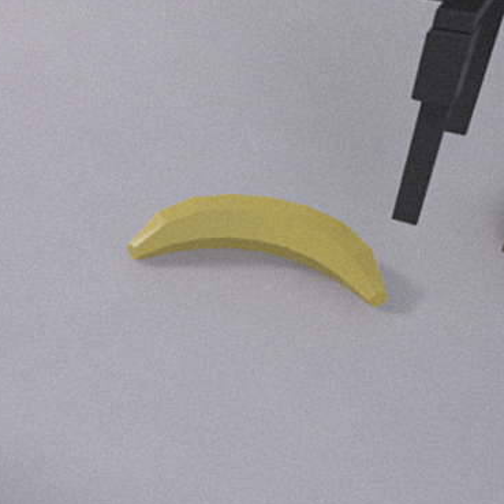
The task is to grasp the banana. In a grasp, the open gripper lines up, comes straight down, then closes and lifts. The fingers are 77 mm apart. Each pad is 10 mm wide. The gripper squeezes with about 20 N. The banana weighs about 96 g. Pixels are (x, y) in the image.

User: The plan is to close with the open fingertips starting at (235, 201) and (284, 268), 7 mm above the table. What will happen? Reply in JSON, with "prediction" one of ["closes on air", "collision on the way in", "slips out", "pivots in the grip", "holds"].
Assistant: {"prediction": "holds"}
